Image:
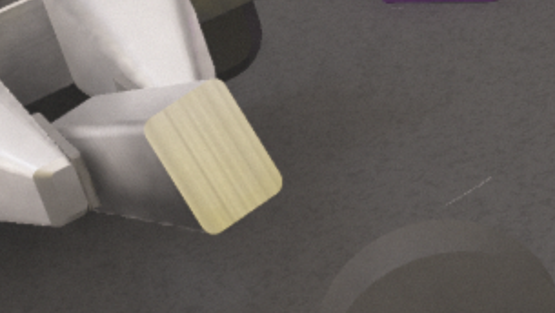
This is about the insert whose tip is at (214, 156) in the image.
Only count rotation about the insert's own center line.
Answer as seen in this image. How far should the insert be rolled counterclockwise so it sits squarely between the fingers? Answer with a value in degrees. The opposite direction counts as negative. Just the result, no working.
-8

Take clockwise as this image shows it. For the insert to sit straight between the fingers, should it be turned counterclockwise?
no

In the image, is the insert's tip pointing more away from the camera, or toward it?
toward

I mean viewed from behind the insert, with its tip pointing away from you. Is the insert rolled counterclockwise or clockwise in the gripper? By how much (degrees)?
clockwise, 8°

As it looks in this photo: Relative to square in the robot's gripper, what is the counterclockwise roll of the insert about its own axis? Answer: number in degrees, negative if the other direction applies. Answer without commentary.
+8
